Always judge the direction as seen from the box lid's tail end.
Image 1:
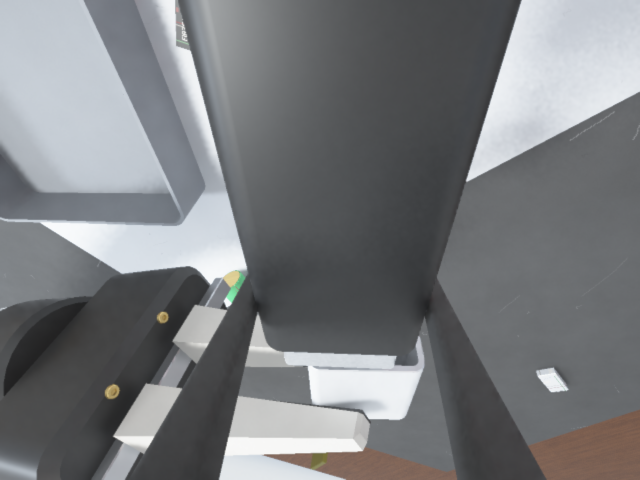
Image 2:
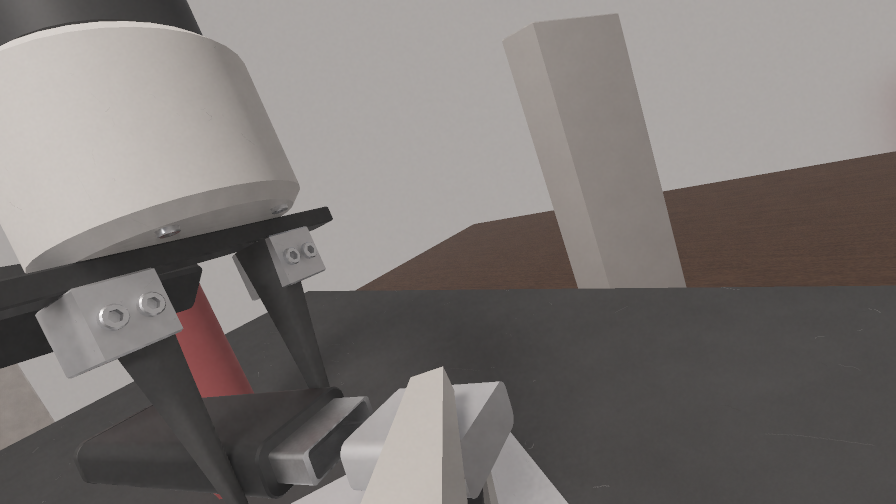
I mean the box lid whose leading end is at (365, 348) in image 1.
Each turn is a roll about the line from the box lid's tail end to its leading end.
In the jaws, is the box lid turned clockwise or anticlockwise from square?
clockwise
